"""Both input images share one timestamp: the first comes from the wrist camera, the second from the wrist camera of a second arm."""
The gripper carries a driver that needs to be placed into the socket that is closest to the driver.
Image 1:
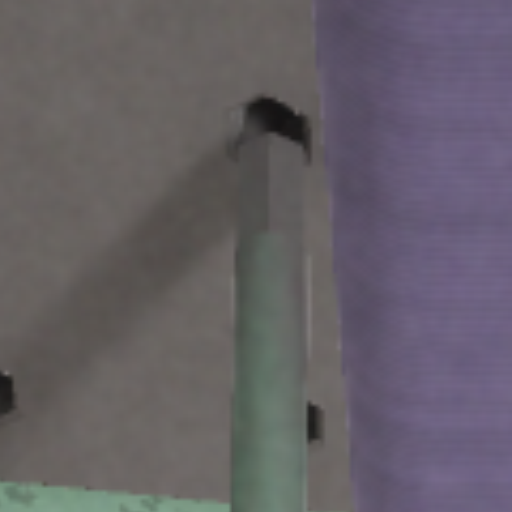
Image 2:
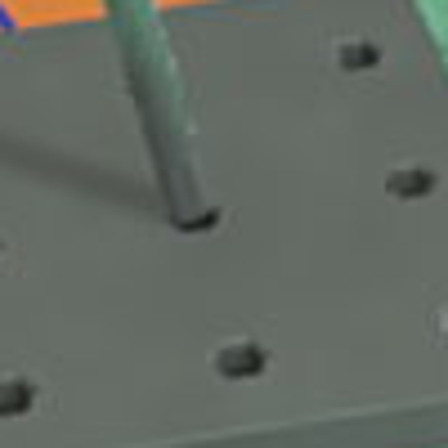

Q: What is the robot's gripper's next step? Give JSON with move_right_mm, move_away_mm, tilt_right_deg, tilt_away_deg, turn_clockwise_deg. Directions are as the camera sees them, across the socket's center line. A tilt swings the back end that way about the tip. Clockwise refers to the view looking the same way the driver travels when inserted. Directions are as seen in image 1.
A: {"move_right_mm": -0.7, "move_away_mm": 0.0, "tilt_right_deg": -11, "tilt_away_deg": -9, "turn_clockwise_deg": 0}
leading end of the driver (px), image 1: [272, 156]
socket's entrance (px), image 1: [267, 137]
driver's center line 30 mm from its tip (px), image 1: [268, 476]
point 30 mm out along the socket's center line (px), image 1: [196, 390]
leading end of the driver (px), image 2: [190, 205]
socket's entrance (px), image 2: [191, 213]
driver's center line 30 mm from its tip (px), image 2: [139, 37]
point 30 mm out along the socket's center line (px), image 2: [185, 9]
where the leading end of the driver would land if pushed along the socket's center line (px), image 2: [191, 217]
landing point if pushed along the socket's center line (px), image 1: [276, 141]
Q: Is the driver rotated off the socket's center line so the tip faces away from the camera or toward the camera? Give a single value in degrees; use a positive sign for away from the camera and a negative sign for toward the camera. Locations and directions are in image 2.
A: 11
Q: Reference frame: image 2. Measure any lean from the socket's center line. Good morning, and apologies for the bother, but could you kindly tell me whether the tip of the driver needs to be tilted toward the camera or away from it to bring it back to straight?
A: Toward
